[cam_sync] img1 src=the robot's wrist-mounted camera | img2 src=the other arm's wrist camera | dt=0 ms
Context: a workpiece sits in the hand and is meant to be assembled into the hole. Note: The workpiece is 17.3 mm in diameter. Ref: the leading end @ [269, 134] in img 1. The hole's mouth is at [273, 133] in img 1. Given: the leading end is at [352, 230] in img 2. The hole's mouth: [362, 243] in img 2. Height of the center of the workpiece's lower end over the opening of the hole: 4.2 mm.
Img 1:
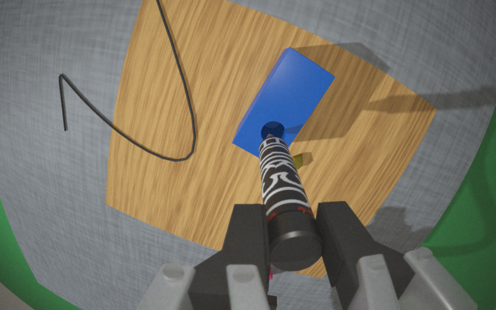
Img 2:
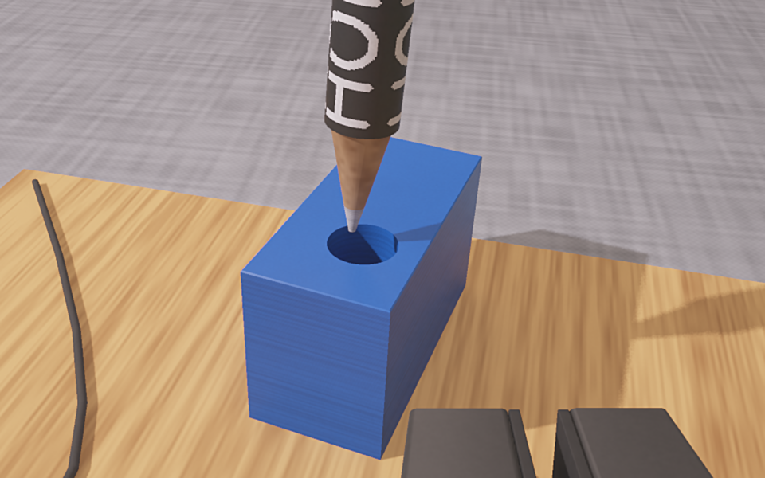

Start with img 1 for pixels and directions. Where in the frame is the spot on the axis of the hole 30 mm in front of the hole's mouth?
[275, 148]
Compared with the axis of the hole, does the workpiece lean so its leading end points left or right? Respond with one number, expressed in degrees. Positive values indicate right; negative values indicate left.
-3
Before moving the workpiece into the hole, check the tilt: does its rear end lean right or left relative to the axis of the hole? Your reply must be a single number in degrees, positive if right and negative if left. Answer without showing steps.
3
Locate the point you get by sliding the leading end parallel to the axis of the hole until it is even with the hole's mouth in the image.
[269, 133]
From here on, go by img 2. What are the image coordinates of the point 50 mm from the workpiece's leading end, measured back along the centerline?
[370, 33]
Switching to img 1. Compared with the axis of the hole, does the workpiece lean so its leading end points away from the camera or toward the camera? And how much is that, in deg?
away, 1°
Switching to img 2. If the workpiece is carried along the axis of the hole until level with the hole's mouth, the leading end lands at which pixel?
[351, 244]
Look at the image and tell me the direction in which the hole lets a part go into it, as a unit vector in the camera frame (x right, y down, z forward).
[-0.05, 0.83, 0.56]
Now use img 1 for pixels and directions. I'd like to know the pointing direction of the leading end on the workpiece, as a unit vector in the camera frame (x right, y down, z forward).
[0.01, -0.38, 0.92]
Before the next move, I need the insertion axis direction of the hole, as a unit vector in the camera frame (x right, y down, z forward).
[0.07, -0.40, 0.92]
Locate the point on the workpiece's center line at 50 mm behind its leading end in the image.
[276, 164]
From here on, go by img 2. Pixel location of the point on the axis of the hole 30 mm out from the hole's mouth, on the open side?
[367, 136]
